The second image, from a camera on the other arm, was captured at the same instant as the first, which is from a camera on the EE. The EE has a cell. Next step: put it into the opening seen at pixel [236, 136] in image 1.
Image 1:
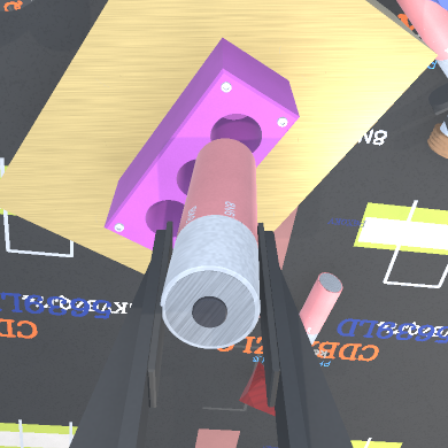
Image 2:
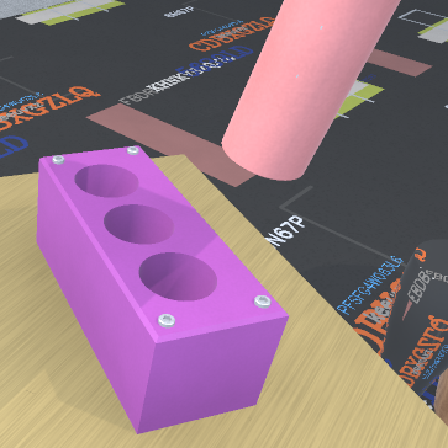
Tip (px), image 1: (225, 166)
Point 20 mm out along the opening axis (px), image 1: (237, 162)
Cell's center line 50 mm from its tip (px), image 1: (216, 252)
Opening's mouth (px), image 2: (177, 275)
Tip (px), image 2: (262, 156)
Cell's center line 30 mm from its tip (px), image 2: (322, 36)
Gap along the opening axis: 41 mm
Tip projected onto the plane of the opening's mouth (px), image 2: (226, 285)
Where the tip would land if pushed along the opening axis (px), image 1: (224, 110)
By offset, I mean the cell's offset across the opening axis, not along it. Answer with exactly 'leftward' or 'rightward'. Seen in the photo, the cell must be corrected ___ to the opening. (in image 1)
rightward
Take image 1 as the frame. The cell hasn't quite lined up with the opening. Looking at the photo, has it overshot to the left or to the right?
It has overshot to the left.
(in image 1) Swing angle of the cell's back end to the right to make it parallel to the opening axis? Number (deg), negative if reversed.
+3
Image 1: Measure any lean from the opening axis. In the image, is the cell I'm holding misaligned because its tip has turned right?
Yes
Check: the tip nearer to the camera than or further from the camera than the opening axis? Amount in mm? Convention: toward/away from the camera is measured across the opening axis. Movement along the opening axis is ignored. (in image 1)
Nearer, 13 mm
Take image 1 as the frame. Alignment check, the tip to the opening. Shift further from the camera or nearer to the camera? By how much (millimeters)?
Further, 13 mm
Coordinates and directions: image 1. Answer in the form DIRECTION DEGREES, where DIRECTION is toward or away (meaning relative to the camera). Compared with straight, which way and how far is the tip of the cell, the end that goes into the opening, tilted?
away 10
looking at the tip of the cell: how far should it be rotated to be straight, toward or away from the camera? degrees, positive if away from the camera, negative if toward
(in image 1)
-10°
